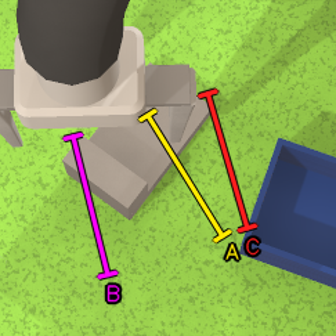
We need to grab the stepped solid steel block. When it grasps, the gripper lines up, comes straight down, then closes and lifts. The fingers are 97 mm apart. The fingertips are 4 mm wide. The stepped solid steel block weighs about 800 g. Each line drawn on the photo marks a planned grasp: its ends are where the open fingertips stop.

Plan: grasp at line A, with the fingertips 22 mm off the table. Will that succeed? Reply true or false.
false
